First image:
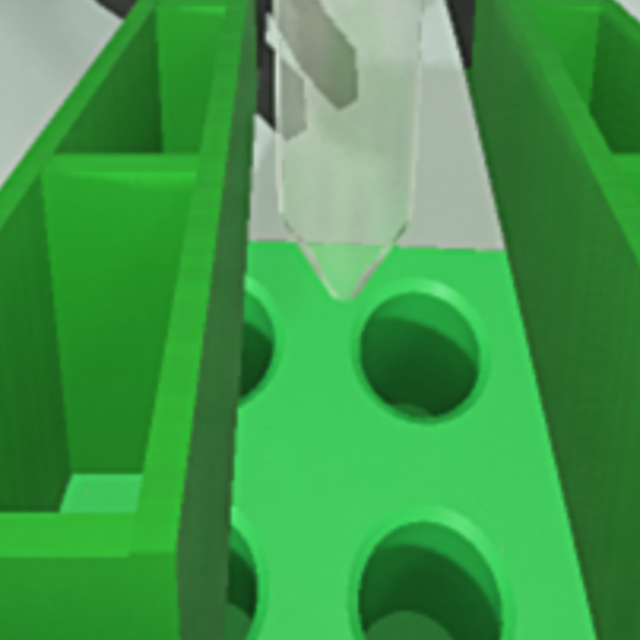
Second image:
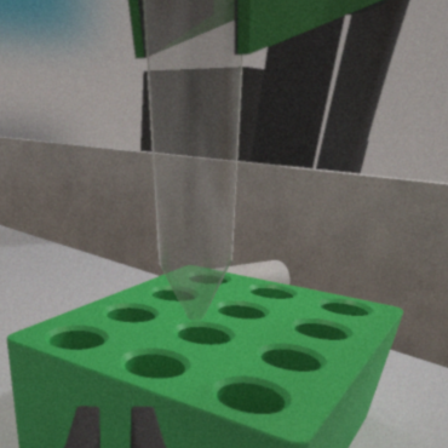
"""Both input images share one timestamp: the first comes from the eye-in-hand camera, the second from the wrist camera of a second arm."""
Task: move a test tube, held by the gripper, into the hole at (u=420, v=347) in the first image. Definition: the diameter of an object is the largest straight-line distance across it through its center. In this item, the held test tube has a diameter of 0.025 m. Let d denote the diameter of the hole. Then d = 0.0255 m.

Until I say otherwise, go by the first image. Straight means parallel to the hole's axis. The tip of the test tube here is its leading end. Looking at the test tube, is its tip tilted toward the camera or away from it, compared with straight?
toward

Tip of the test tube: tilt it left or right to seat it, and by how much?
Left by 2°

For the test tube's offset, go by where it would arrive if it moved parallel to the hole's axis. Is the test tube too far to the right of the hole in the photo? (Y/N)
N

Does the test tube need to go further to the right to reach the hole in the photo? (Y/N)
Y

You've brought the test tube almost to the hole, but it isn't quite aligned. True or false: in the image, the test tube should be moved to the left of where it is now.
False
